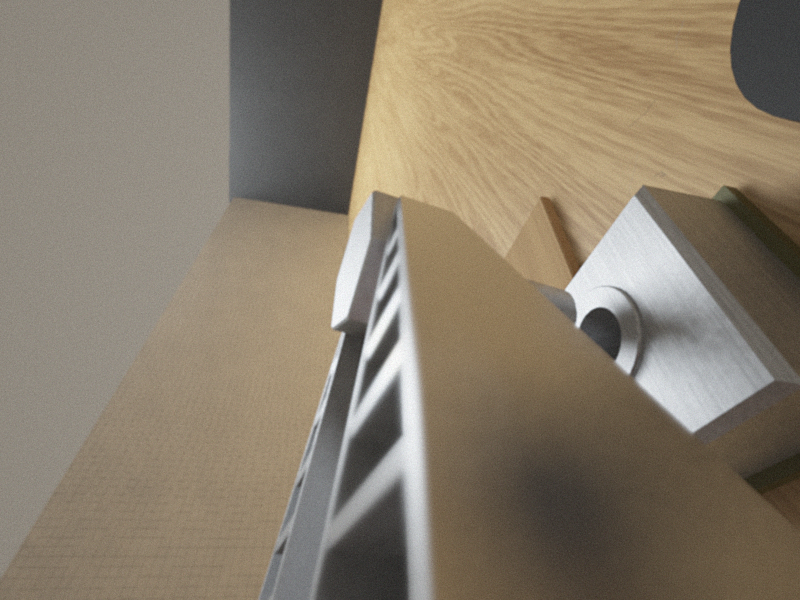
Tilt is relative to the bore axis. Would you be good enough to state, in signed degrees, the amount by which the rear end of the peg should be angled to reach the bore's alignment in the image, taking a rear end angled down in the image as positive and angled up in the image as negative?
+7°

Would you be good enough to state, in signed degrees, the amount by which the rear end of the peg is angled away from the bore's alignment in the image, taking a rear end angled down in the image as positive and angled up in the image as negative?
-7°

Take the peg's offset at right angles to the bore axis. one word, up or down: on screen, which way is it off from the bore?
up

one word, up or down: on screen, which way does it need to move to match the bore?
down

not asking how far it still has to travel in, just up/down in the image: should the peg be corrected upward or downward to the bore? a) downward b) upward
a

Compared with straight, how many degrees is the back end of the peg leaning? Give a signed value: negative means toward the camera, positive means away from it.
-5°

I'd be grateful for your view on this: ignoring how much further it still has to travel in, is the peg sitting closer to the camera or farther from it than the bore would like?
farther

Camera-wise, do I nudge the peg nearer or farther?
nearer

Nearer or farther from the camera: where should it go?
nearer
